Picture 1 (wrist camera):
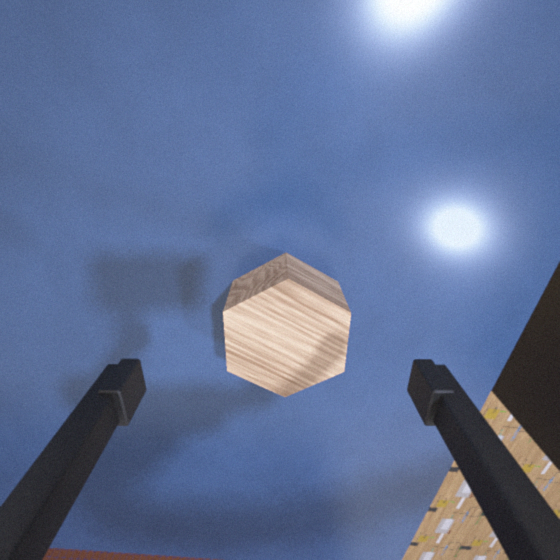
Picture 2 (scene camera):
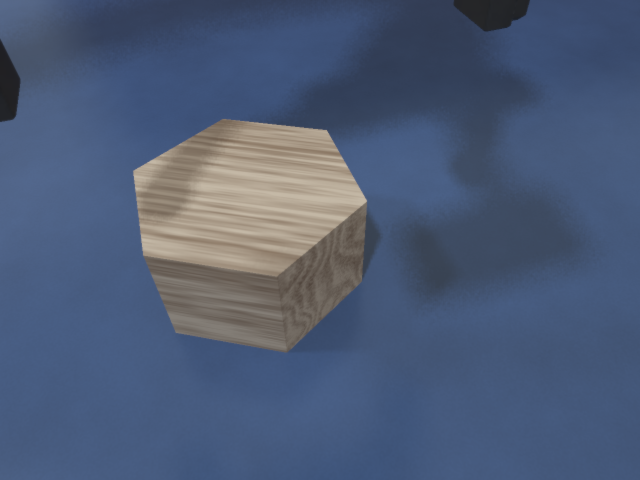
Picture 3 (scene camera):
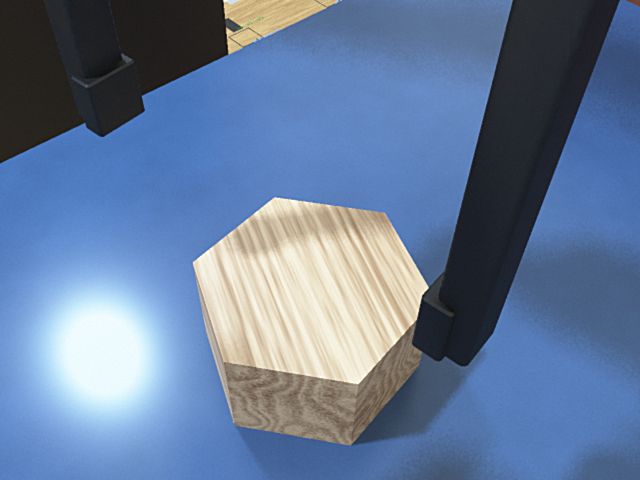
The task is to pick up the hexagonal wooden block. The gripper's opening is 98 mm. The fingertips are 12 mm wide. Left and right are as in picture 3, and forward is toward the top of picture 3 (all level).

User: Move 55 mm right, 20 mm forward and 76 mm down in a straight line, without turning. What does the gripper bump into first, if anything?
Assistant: The hexagonal wooden block
